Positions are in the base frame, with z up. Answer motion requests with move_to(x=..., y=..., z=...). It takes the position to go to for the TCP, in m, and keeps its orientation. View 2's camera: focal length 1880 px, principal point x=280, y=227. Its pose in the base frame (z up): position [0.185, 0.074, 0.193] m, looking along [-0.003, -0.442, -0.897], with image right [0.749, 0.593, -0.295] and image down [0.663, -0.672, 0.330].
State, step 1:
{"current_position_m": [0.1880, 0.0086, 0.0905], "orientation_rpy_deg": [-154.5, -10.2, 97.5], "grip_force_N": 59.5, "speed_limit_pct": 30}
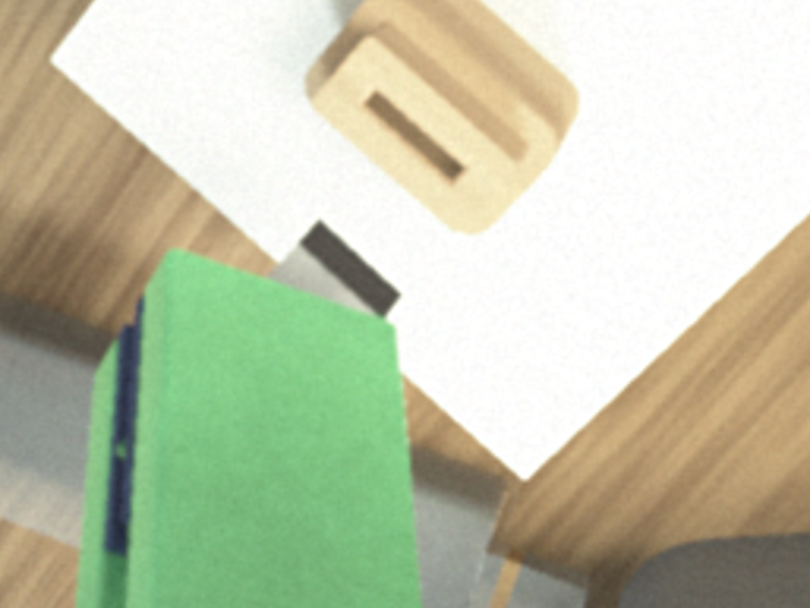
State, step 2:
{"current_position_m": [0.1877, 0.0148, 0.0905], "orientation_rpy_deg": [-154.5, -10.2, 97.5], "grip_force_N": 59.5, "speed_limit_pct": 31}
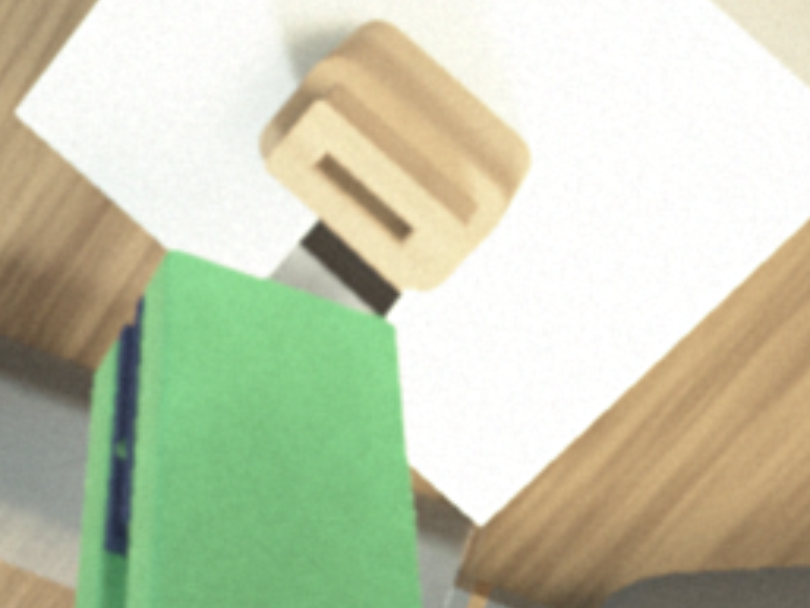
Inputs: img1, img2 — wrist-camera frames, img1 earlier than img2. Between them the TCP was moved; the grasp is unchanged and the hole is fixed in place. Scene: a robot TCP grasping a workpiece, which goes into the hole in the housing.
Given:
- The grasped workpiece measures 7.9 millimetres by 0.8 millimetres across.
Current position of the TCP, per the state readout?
[0.1877, 0.0148, 0.0905]

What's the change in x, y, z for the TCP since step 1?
[-0.0003, 0.0062, 0.0000]

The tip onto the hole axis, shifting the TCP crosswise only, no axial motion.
move_to(x=0.1853, y=0.0142, z=0.0905)
